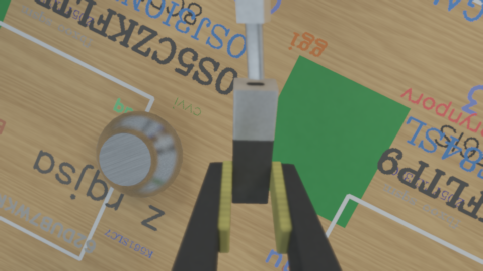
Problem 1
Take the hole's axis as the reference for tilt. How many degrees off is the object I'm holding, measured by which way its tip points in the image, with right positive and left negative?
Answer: 5°

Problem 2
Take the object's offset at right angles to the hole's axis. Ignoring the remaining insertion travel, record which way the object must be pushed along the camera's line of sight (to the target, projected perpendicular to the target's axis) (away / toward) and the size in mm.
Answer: Away, 1.8 mm

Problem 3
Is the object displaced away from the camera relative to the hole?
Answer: No

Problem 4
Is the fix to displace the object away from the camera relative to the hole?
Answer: Yes
